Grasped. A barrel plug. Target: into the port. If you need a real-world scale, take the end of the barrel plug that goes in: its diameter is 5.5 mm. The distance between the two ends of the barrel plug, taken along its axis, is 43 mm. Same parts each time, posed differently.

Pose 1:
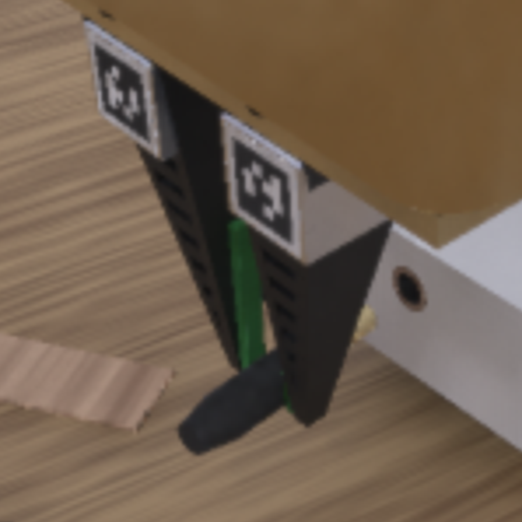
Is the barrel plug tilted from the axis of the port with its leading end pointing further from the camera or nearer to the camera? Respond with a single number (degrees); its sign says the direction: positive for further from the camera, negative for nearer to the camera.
+4

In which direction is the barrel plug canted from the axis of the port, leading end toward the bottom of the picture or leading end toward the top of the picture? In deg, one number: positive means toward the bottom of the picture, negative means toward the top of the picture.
-4

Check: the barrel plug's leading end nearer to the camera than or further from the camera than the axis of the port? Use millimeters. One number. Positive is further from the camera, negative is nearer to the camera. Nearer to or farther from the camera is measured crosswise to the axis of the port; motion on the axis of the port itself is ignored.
0

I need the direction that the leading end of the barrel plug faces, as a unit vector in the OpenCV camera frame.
[0.67, -0.47, 0.57]

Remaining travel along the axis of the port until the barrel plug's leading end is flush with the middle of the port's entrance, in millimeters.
10 mm

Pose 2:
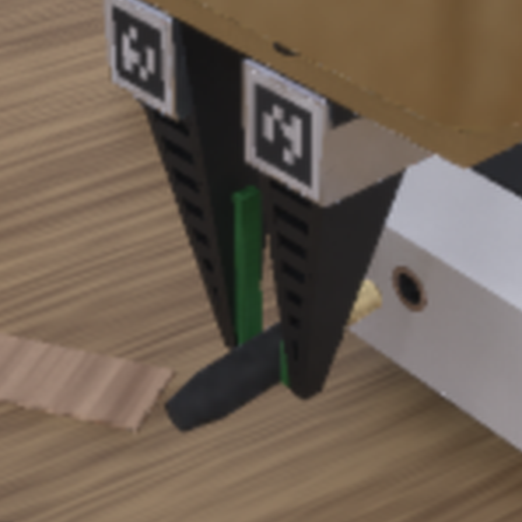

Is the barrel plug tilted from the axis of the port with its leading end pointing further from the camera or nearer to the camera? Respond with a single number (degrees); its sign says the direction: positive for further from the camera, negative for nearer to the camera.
-7

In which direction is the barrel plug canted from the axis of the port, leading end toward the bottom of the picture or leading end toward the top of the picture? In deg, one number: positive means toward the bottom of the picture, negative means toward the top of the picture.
-2

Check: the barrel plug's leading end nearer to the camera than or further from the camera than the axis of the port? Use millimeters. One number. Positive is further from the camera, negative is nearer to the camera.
-3

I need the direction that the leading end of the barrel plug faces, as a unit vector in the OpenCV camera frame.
[0.78, -0.49, 0.40]

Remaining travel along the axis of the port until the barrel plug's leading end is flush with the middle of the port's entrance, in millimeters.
8 mm

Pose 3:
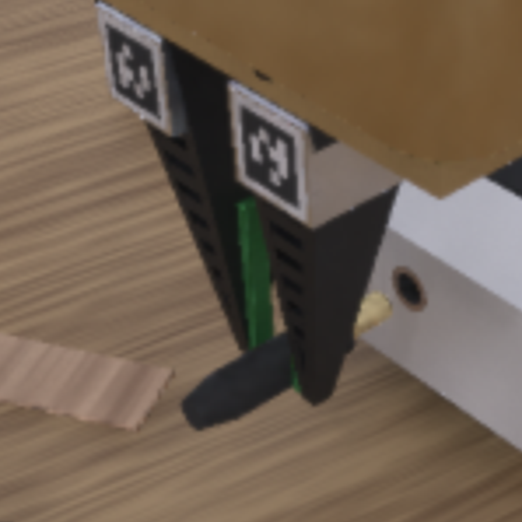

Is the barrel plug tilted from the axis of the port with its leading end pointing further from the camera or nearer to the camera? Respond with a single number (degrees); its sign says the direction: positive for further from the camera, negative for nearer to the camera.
0

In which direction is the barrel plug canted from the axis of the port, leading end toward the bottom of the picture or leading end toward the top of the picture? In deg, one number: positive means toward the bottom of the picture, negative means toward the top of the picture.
0

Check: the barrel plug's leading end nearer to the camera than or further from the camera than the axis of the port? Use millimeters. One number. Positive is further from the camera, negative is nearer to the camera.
0

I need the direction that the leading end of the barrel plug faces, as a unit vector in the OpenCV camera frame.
[0.75, -0.43, 0.51]

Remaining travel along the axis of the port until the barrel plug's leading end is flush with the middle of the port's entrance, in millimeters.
6 mm

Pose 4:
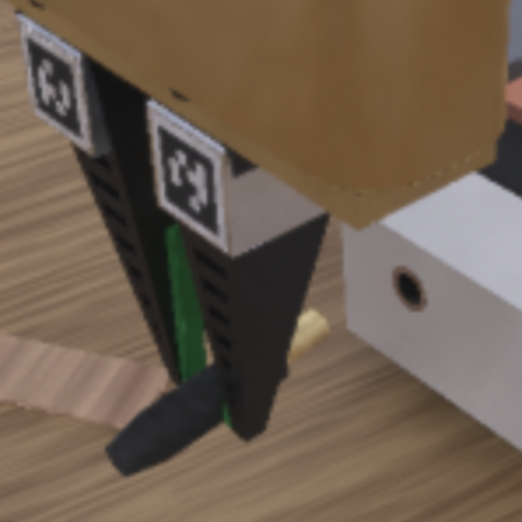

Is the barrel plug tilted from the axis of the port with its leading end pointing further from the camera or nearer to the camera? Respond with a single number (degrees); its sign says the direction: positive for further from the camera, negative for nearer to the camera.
-4

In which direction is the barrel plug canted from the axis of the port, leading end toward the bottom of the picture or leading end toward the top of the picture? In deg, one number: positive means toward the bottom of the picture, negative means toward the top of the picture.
-4

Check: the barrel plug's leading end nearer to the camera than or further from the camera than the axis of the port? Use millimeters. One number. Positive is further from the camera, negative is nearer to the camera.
-6

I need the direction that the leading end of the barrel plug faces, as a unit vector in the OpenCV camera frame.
[0.74, -0.51, 0.44]

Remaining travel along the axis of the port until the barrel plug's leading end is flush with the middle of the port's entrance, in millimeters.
22 mm

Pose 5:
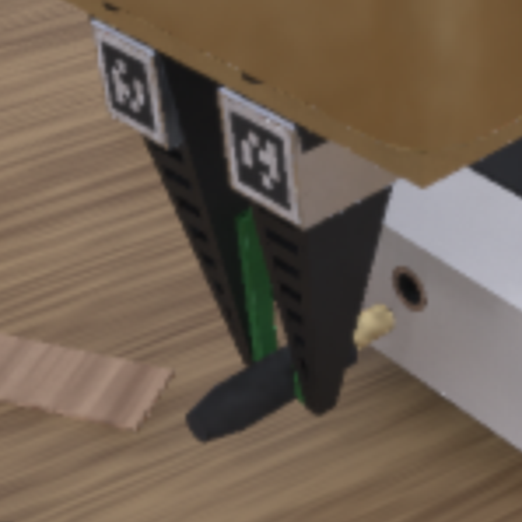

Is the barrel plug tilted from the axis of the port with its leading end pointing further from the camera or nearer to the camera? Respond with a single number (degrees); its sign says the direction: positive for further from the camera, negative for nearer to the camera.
0

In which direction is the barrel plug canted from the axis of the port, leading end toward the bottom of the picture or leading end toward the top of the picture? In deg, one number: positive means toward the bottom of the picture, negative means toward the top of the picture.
0

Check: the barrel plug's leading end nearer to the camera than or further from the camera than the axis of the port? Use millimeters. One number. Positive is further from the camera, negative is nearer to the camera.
+2

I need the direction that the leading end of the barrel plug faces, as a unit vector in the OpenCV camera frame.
[0.75, -0.43, 0.51]

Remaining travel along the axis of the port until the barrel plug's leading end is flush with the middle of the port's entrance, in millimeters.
5 mm

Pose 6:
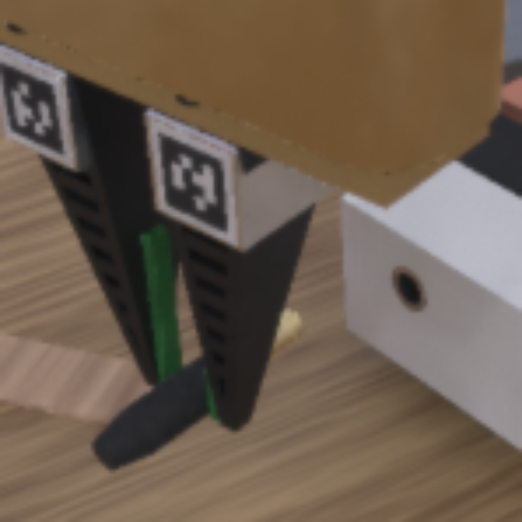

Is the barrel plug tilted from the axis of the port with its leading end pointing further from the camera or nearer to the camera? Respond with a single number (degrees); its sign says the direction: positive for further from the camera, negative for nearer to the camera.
-2

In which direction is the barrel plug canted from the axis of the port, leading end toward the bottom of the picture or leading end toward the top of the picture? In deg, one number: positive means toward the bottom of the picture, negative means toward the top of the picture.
-5

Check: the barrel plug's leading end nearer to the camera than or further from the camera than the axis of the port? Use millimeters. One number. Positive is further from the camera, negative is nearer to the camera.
+5

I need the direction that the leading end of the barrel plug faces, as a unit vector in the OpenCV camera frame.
[0.72, -0.51, 0.48]

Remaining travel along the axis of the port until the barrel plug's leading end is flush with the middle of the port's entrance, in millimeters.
20 mm

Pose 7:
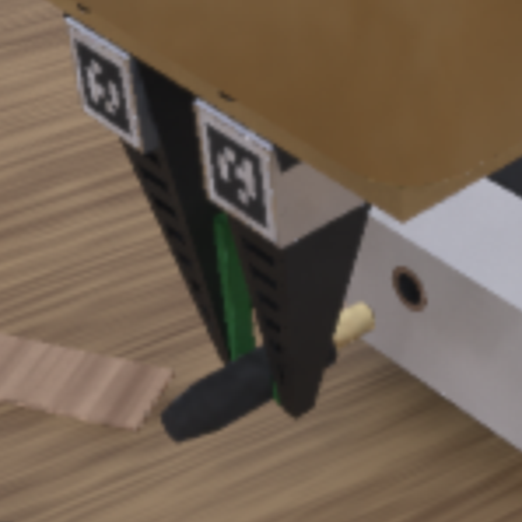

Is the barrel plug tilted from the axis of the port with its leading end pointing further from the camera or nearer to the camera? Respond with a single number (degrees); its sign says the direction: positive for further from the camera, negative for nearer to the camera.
0

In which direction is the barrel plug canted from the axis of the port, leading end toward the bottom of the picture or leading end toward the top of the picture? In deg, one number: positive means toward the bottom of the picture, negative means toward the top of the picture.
0

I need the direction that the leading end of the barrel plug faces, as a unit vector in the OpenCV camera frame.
[0.75, -0.42, 0.50]

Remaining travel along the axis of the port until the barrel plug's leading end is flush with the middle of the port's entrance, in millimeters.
10 mm

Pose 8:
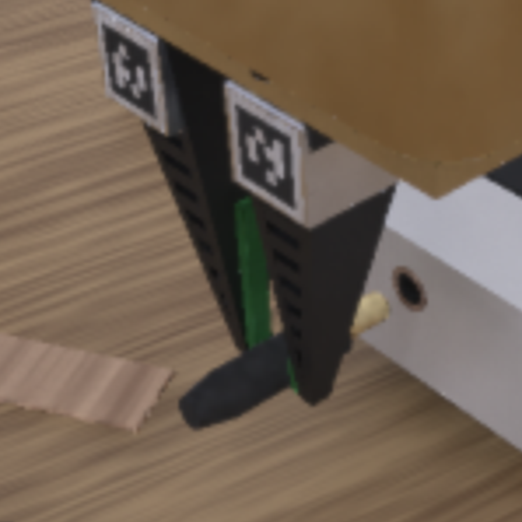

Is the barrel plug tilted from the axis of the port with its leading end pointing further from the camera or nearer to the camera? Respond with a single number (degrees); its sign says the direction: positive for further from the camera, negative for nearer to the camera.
0

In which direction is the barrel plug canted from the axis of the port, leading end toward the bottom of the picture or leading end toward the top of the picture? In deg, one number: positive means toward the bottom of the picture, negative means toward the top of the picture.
0

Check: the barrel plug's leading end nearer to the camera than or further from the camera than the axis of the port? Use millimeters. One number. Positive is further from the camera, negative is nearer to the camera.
0

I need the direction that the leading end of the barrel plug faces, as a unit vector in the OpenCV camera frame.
[0.75, -0.42, 0.52]

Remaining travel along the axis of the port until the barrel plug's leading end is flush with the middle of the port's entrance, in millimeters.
6 mm
